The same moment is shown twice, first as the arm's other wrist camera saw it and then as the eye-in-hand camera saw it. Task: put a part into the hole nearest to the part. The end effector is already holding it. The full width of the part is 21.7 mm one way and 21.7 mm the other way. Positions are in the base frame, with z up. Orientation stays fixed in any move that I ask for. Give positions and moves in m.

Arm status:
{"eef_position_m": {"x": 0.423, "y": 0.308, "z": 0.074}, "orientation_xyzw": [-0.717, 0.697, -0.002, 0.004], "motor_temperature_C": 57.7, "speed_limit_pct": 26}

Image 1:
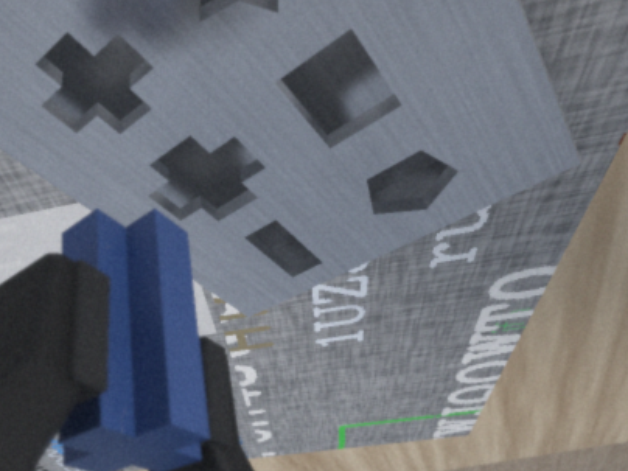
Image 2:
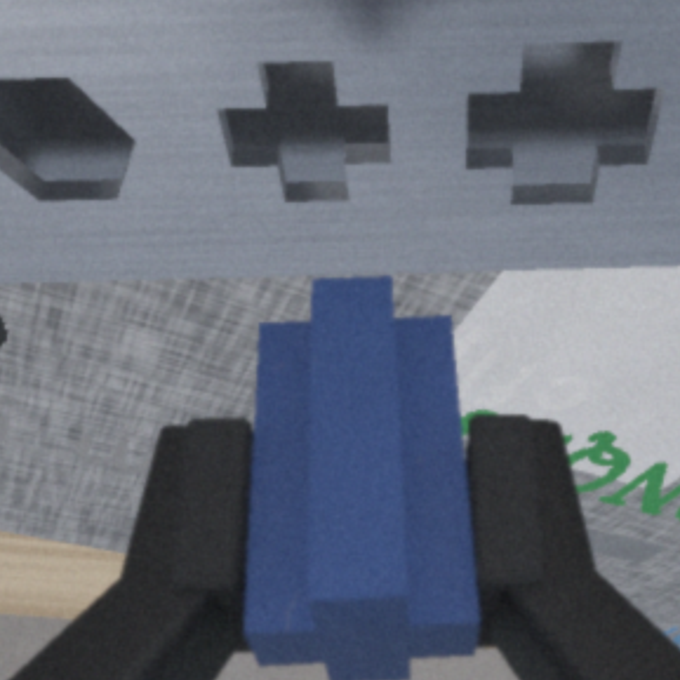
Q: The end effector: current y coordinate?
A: 0.308
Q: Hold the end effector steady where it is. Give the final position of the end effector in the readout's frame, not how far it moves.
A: {"x": 0.423, "y": 0.308, "z": 0.074}
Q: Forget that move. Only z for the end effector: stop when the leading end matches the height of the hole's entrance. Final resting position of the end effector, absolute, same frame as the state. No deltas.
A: {"x": 0.423, "y": 0.308, "z": 0.037}
